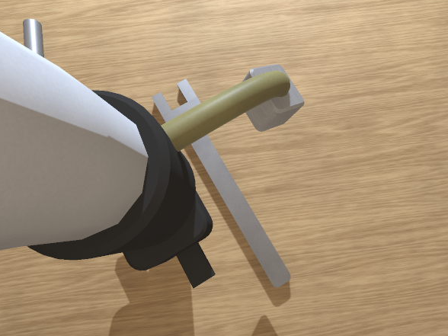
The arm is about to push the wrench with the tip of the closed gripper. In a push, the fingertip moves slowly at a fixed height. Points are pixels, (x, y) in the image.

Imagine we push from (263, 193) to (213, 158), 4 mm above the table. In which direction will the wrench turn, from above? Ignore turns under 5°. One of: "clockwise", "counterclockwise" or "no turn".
no turn
